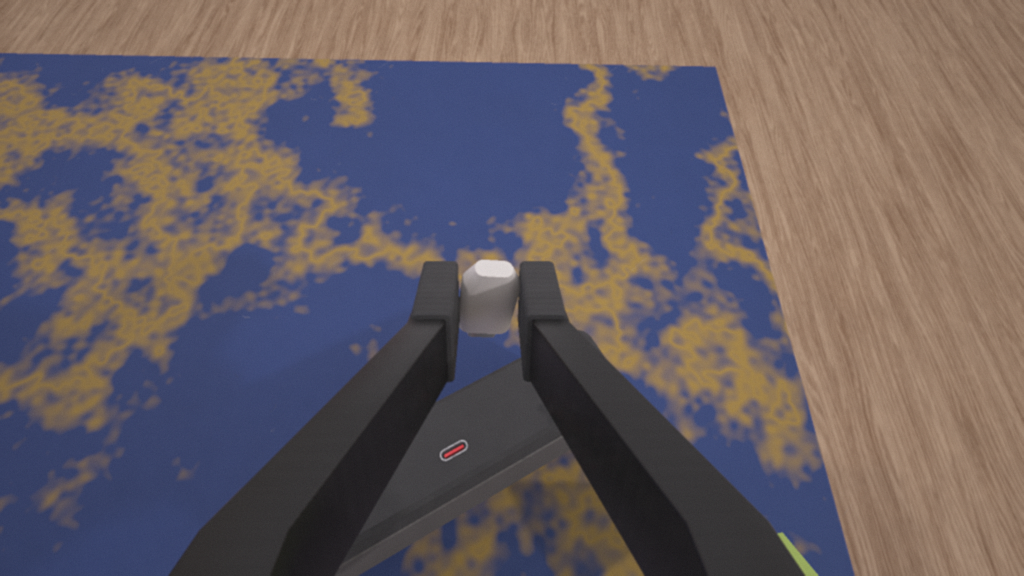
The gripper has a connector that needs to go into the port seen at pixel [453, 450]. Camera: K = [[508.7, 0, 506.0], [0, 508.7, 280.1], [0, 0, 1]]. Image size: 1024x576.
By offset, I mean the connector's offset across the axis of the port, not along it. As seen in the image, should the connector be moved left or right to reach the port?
Left
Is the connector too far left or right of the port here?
right
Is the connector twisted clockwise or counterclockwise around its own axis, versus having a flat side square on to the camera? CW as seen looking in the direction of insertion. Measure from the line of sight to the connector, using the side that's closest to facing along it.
counterclockwise
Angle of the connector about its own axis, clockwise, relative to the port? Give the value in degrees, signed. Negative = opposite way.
28.0
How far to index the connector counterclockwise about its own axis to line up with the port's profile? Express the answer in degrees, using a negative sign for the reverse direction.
28.0
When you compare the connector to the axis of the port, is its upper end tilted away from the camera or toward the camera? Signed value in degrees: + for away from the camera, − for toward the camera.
2.1
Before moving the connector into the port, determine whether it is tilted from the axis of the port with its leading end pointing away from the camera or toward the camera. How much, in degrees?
toward, 2.1°
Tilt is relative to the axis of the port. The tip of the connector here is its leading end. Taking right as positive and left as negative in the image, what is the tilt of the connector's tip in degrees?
-8.2°
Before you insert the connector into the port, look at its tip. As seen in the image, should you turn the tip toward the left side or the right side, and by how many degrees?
The right side, 8.2 degrees
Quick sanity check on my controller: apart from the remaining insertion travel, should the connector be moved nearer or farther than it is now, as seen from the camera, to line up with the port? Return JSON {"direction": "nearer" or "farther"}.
{"direction": "nearer"}
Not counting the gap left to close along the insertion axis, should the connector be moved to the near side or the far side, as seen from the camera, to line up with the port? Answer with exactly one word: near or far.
near
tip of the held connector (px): (481, 333)
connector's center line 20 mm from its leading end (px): (488, 298)
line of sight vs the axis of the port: 12.6°
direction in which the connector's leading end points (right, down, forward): [-0.13, 0.55, 0.82]
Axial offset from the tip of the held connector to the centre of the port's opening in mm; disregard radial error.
Hard to tell when looking along the axis: roughly 28 to 46 mm. A look from the side would settle it.
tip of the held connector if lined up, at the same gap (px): (443, 426)
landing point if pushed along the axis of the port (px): (484, 369)
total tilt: 8.5°
